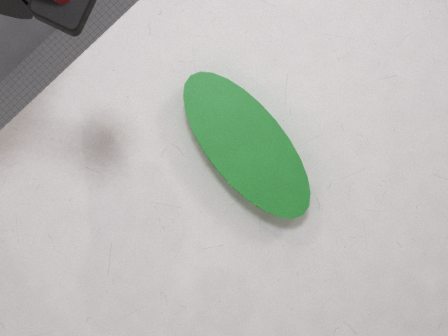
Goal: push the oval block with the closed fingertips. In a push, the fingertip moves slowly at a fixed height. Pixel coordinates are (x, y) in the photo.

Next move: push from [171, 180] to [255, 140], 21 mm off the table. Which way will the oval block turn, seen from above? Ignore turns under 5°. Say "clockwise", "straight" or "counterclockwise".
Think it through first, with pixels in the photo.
In the photo, it goes mostly right.
The center of mass is at [245, 145].
The push's line passes through the center of mass.
Pushing right, through the center of mass, slides it with almost no turn.
Answer: straight
